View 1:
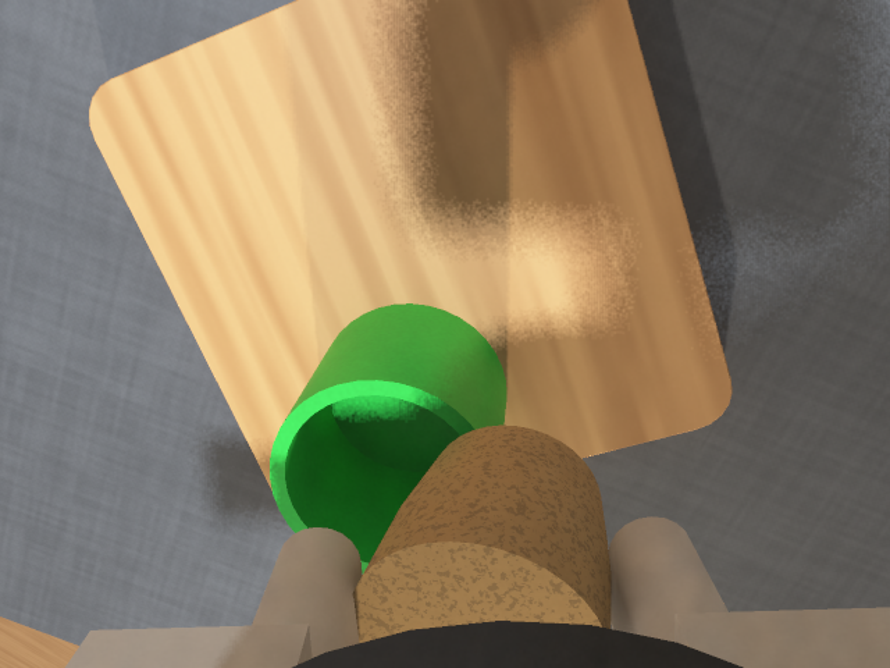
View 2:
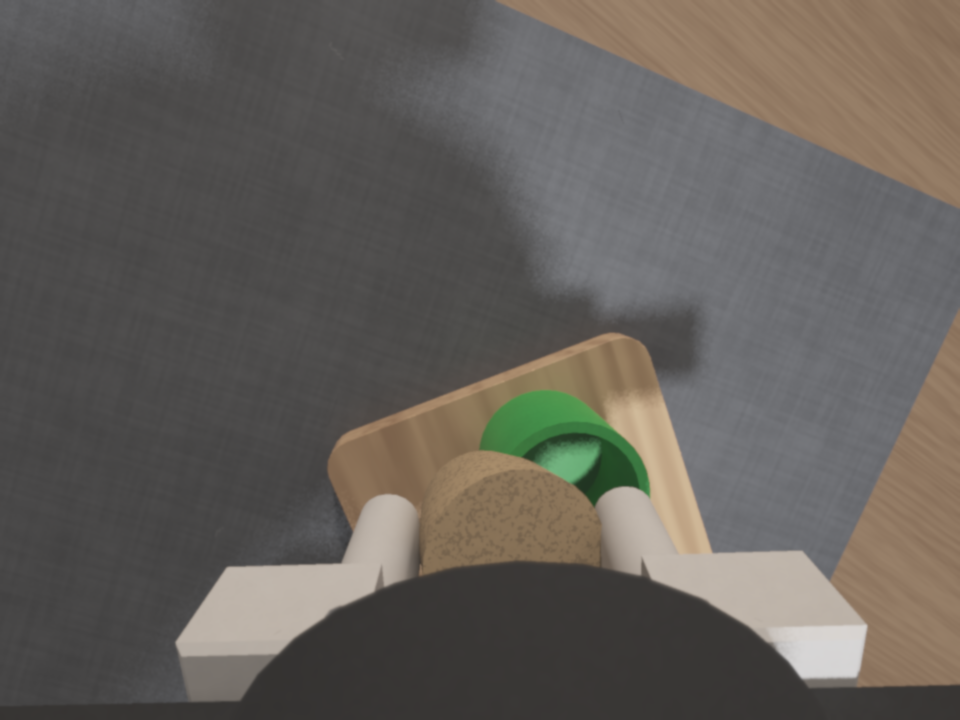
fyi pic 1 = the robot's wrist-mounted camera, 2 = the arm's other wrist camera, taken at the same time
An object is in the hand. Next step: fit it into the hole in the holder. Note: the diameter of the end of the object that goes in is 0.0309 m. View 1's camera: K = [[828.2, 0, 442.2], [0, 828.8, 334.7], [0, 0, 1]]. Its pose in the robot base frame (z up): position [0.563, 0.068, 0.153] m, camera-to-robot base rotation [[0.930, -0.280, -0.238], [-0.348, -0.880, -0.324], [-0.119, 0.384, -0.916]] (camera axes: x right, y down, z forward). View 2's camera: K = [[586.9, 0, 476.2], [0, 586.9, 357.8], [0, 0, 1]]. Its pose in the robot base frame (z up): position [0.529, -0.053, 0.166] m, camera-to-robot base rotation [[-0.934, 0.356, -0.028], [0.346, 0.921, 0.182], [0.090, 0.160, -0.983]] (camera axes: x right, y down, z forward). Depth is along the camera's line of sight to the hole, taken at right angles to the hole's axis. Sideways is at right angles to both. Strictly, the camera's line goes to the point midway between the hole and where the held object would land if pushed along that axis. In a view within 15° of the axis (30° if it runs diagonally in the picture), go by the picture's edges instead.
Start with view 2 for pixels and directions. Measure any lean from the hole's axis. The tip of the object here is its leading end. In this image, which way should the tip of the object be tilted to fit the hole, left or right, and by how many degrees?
Right, 8.5 degrees
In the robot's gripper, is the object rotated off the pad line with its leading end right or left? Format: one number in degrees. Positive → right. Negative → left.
-13.5
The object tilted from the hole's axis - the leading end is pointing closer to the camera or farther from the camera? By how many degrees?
Farther, 2.1°
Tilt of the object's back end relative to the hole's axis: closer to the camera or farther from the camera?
Closer
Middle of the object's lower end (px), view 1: (514, 497)
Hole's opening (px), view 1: (381, 484)
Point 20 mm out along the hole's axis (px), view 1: (354, 565)
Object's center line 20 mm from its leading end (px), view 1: (489, 592)
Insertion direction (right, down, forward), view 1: [0.12, -0.38, 0.92]
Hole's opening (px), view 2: (572, 499)
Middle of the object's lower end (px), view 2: (480, 509)
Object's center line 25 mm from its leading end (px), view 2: (511, 554)
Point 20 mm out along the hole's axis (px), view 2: (598, 540)
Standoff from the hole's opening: 2.1 mm
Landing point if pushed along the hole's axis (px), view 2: (480, 505)
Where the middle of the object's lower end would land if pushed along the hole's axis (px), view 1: (515, 489)
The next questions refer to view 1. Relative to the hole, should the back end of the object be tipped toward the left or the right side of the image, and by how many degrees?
Toward the right side, 6.0 degrees
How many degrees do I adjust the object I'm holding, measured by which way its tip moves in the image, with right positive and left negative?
-6.0°
